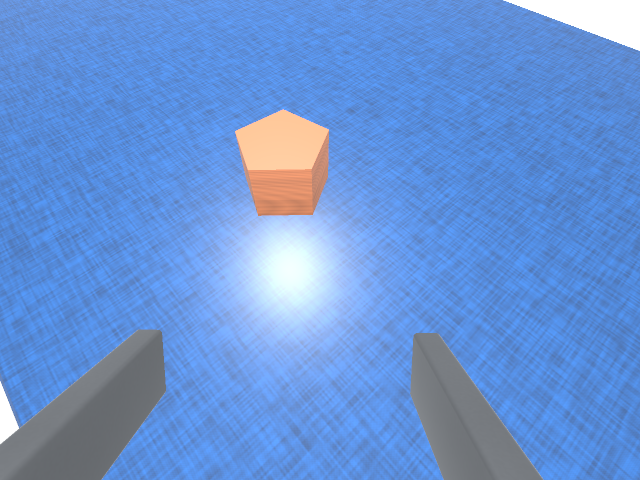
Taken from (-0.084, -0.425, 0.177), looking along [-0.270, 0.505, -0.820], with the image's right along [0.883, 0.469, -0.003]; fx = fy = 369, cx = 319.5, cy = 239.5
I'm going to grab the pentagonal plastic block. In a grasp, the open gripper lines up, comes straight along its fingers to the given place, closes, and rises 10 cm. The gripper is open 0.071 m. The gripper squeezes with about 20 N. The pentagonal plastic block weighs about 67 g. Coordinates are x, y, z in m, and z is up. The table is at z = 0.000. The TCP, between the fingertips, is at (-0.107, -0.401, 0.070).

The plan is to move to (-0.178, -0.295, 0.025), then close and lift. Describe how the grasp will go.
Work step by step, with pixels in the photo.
Open fingertips: (220, 164) and (342, 165)
Their height above the table: 0.025 m
Way in: clear.
The fingers overlap it by 0.022 m from their tips.
Width at the pads: 0.048 m
Once gripped, the pads press on it about 20° from head-on.
Weight: about 67 g
Center of mass: (284, 165)
The pads can hold that.
Answer: It's held firmly, and lifts cleanly.

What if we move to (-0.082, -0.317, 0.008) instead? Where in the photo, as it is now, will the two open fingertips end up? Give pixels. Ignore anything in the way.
(352, 275) and (489, 277)

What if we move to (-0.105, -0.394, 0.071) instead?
(184, 341) and (425, 344)

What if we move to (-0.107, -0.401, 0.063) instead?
(172, 368) and (406, 371)

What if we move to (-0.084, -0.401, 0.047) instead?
(242, 415) and (463, 419)

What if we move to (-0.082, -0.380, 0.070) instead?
(278, 339) and (517, 342)

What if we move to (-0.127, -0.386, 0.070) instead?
(149, 290) and (369, 292)
